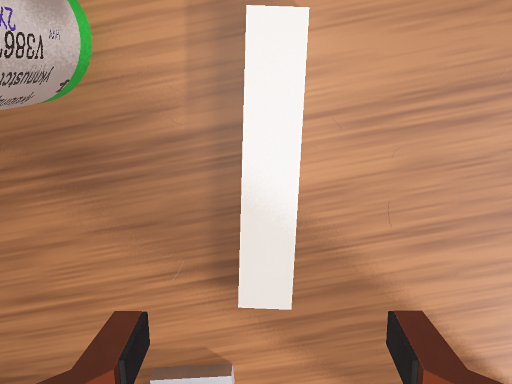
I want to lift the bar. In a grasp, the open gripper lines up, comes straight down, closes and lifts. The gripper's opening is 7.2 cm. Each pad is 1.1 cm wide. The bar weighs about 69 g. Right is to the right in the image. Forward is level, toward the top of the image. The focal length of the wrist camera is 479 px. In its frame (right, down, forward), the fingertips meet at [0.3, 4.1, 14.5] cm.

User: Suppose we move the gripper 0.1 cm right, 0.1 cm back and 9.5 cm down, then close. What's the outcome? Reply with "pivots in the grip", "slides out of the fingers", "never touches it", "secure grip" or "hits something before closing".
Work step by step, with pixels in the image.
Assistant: Open fingertips: [195, 228] and [340, 227]
Their height above the table: 1.0 cm
Way in: clear.
The fingers overlap it by 1.0 cm from their tips.
Width at the pads: 2.6 cm
Once gripped, the pads press on it head-on.
Weight: about 69 g
Center of mass: [270, 165], 3.1 cm horizontally from the middle of where it's gripped
The pads can hold that.
Answer: secure grip

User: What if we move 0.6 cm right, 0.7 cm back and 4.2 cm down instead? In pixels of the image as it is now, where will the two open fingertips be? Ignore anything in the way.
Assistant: [190, 286] and [374, 286]

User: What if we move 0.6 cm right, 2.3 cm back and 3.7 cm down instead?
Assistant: [189, 330] and [375, 330]
